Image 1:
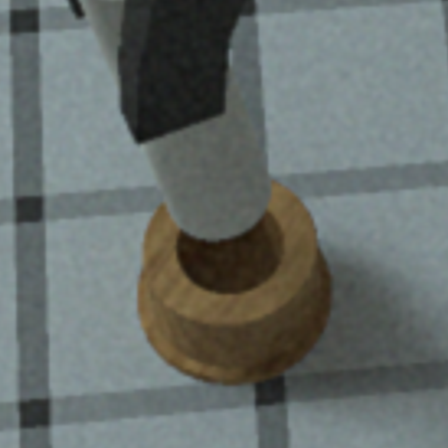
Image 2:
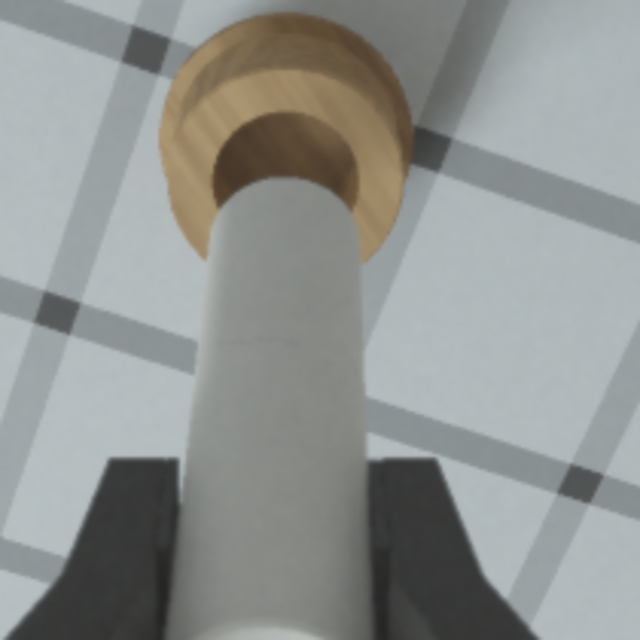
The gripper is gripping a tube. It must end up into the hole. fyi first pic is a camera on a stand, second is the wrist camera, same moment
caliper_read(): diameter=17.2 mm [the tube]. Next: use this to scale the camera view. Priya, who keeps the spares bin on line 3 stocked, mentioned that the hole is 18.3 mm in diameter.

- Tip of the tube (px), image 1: (219, 192)
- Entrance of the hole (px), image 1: (230, 246)
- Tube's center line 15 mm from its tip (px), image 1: (202, 149)
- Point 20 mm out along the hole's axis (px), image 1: (224, 187)
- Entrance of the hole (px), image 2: (285, 182)
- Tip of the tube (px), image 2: (284, 245)
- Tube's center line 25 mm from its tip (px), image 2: (280, 360)
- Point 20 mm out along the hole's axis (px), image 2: (285, 239)
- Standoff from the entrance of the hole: 19.2 mm
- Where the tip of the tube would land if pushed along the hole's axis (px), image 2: (285, 190)
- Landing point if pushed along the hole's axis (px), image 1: (224, 248)

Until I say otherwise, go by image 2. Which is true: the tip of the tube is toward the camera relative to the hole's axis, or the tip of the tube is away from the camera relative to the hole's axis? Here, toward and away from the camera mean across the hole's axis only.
Away

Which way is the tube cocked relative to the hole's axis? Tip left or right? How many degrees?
Right, 1°

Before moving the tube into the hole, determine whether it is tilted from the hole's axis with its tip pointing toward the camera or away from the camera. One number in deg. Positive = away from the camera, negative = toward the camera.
-7

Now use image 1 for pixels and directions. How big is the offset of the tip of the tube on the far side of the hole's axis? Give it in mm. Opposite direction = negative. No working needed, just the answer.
-0.2
